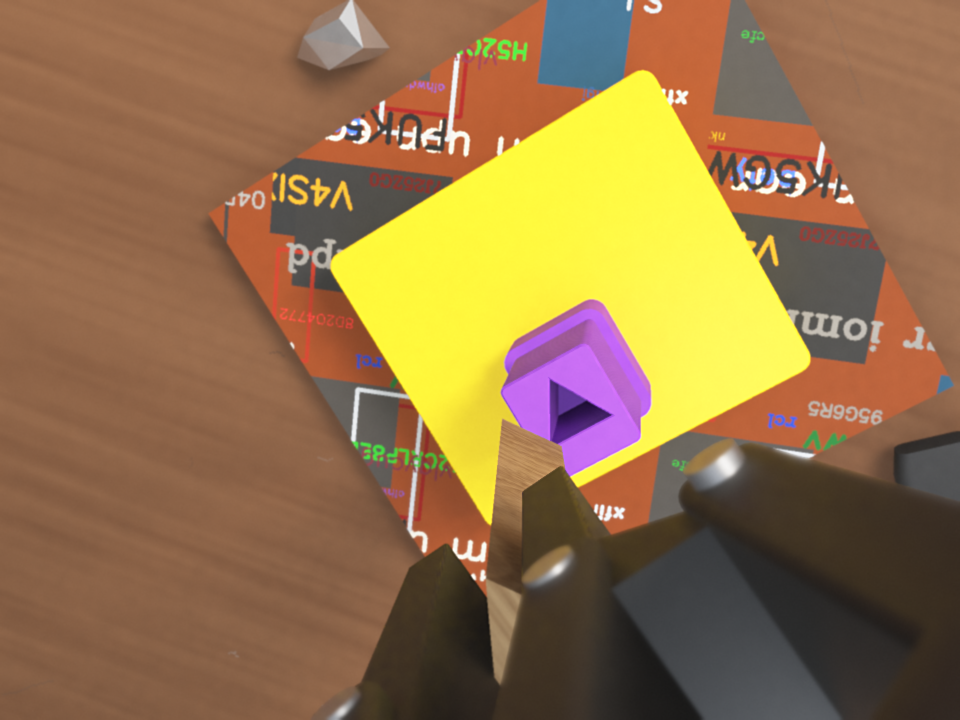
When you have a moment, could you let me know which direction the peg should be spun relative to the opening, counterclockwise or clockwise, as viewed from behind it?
Clockwise

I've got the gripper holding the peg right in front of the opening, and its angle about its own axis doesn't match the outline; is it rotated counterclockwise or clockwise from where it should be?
It's rotated 4° counterclockwise from where it should be.

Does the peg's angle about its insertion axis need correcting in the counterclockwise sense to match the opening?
No.

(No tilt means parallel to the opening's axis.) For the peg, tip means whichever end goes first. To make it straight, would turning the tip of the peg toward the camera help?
Yes

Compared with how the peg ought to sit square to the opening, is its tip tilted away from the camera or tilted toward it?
Away from the camera

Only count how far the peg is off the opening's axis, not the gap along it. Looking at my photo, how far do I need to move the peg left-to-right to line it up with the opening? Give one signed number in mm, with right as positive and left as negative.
+6.4 mm

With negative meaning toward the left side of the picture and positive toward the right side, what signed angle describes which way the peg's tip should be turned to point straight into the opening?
+4°

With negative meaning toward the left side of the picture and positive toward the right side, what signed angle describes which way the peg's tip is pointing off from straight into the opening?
-4°

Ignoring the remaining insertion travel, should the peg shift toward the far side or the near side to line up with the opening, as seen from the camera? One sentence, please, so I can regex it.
It should shift toward the near side.

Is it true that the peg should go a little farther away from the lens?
No

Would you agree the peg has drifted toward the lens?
No
